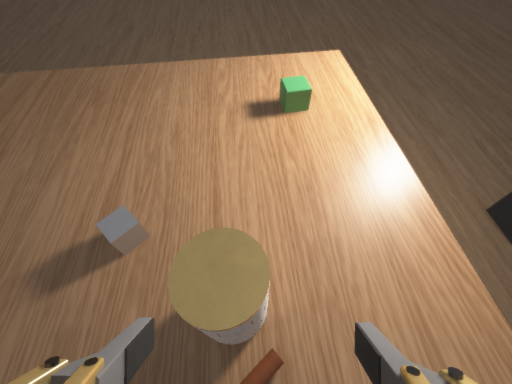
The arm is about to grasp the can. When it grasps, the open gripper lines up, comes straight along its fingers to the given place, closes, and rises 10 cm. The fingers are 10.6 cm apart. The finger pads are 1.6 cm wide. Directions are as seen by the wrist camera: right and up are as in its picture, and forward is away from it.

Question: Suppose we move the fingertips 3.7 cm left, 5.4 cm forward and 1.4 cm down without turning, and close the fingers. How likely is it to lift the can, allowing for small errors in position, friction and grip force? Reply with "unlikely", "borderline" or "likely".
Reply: borderline

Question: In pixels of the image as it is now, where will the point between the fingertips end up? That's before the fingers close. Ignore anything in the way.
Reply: (204, 311)

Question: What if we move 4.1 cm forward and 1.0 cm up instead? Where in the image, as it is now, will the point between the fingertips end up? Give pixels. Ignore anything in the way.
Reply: (253, 286)

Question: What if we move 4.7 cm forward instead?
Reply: (253, 297)

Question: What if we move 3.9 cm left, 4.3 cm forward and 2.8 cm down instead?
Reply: (198, 339)
